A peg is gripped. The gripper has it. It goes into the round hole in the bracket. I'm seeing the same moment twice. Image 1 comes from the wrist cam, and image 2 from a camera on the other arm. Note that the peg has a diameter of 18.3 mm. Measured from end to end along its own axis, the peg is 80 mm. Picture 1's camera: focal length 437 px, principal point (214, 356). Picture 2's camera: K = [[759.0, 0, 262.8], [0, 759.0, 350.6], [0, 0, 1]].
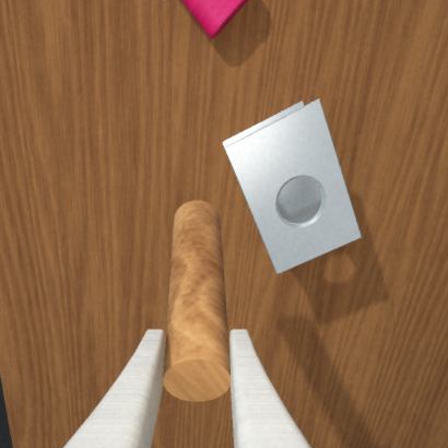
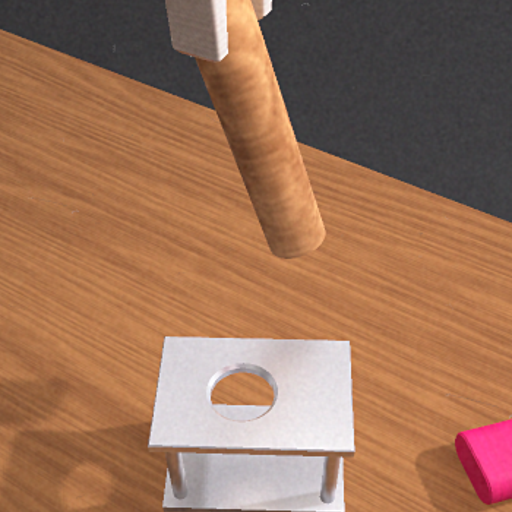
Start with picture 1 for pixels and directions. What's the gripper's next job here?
Tilt the peg's back end 19° up in the image, pivoting on its leading end. Move the peg 44 mm right and 3 mm up in the image. Then push it straight in.
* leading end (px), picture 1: (197, 222)
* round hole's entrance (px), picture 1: (300, 202)
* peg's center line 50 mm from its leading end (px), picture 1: (197, 307)
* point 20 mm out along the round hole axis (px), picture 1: (309, 211)
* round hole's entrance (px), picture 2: (242, 391)
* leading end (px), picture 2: (297, 239)
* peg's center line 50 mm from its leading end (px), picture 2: (245, 95)
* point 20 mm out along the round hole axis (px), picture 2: (240, 351)
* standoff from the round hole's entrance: 24 mm
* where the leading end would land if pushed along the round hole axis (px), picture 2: (295, 292)
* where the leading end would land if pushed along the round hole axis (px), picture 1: (199, 209)

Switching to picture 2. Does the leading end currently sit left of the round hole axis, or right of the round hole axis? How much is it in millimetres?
right, 17 mm

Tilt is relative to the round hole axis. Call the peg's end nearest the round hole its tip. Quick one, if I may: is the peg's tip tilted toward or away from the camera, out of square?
Toward

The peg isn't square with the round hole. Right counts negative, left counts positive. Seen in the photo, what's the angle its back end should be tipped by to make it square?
-18°

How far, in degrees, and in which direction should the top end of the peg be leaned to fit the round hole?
18° to the right
